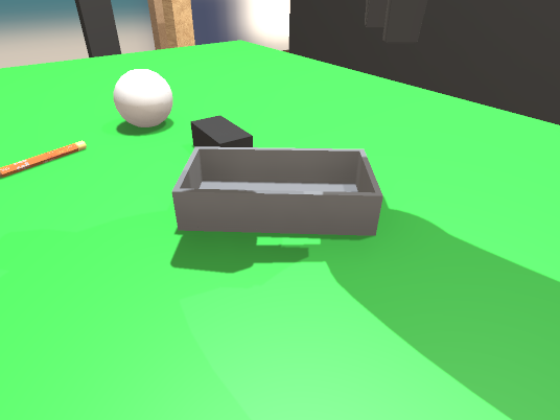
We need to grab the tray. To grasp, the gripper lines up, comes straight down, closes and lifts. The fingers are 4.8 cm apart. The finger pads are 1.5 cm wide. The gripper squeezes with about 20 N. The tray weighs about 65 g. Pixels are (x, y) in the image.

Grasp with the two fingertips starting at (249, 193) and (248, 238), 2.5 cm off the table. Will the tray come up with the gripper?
Yes.
